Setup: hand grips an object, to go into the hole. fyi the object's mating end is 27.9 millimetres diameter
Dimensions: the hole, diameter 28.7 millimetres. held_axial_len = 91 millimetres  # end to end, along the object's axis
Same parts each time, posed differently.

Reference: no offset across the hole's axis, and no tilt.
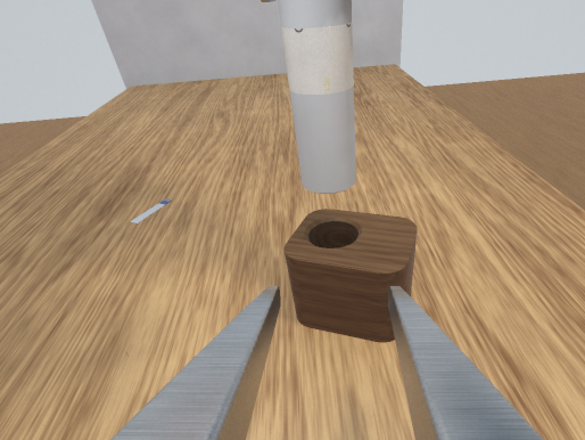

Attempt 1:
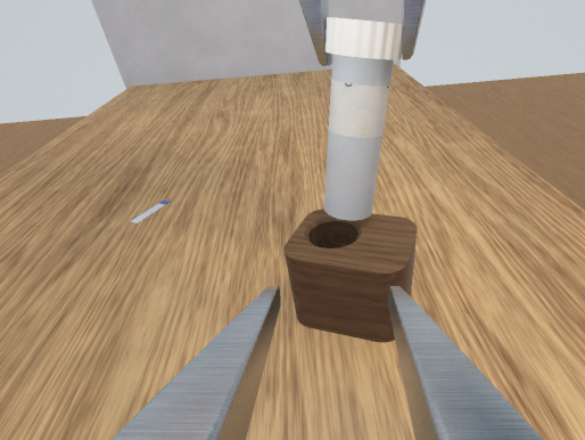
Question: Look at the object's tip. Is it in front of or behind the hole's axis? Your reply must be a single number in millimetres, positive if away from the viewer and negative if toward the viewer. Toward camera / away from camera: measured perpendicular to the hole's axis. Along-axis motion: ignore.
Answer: 11.4
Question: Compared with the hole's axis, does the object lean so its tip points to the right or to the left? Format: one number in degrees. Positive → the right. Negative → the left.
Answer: -7.8
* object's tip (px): (347, 211)
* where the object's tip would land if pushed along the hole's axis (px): (348, 219)
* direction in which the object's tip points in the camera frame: [-0.08, 0.82, 0.56]
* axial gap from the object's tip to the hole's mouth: 5.8 mm

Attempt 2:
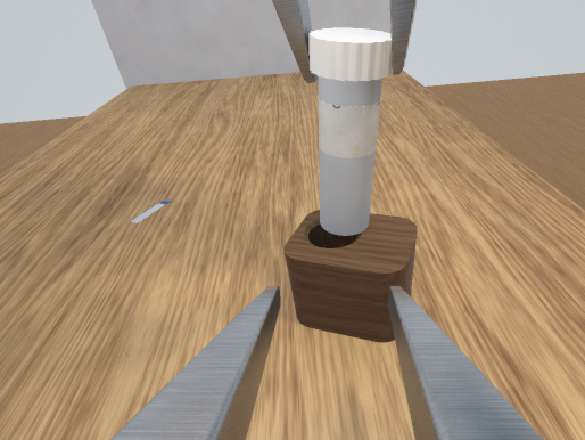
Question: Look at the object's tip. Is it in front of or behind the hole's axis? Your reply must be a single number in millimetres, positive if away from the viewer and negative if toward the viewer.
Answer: 4.6
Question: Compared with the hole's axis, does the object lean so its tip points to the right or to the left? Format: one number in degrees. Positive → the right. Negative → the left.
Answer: -4.5
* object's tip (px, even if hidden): (344, 222)
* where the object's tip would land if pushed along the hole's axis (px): (344, 226)
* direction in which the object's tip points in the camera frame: [-0.03, 0.75, 0.66]
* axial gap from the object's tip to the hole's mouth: 2.4 mm

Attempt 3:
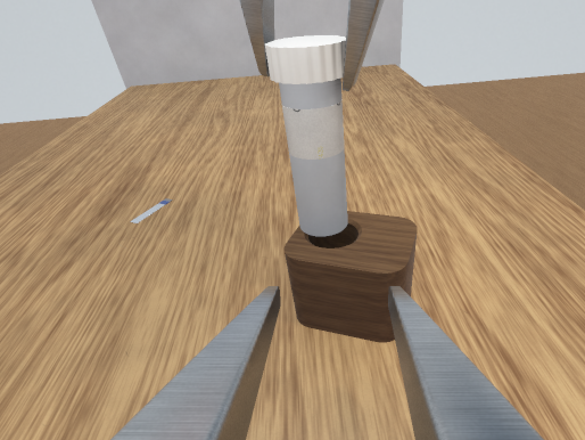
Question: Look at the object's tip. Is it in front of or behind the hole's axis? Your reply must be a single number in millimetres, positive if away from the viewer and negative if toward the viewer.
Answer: 7.9
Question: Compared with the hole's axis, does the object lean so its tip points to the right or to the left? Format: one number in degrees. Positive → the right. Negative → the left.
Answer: 0.0
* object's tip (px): (323, 224)
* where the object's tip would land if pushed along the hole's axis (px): (323, 224)
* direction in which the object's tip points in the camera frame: [0.05, 0.77, 0.63]
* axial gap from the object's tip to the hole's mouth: 0.1 mm

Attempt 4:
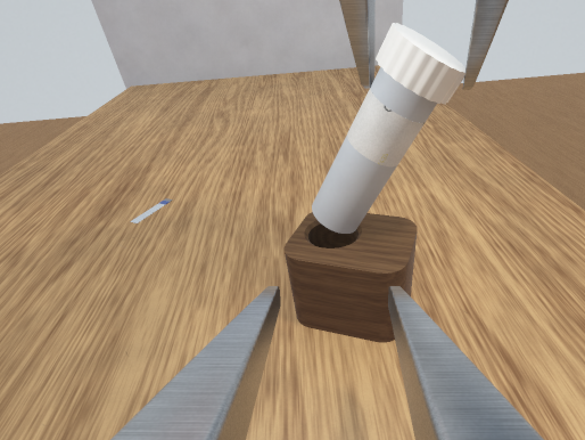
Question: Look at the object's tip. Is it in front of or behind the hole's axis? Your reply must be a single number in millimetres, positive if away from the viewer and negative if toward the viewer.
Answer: 1.4
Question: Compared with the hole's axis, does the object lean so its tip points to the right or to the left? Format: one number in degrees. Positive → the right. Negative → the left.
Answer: -27.8
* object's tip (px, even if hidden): (334, 216)
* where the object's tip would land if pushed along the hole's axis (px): (335, 229)
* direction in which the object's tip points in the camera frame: [-0.43, 0.63, 0.65]
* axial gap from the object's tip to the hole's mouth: 8.5 mm

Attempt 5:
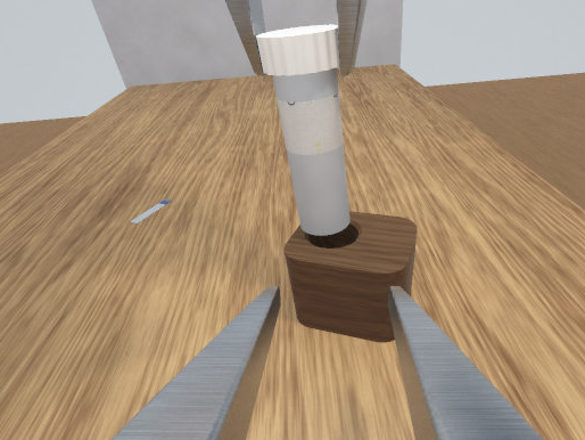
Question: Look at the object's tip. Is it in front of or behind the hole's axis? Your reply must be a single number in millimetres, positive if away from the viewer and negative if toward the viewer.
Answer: 2.1
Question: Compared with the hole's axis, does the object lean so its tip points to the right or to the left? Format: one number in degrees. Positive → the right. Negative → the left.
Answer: 2.2
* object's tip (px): (325, 223)
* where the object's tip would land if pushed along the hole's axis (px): (326, 230)
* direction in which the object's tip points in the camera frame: [0.09, 0.78, 0.62]
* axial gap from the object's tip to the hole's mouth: 4.4 mm

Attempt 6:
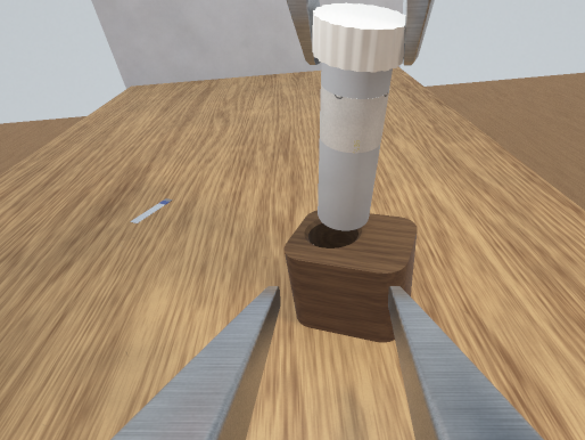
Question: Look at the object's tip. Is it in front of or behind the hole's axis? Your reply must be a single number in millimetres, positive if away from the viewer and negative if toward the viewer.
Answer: -1.3
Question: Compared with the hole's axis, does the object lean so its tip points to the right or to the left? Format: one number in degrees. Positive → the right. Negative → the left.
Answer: -6.5
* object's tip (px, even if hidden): (343, 215)
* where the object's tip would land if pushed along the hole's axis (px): (344, 231)
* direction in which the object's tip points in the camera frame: [-0.07, 0.67, 0.74]
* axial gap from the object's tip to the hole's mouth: 10.9 mm

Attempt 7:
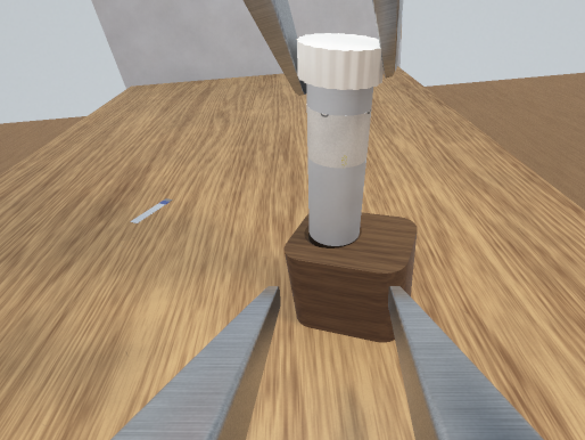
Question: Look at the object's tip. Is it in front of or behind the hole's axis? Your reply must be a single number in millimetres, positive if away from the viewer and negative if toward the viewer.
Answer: -3.1
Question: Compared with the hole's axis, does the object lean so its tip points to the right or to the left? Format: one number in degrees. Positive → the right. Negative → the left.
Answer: -5.5
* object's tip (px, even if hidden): (334, 232)
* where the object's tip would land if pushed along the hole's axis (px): (334, 234)
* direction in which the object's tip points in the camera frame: [-0.05, 0.74, 0.67]
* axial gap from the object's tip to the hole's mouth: 1.5 mm
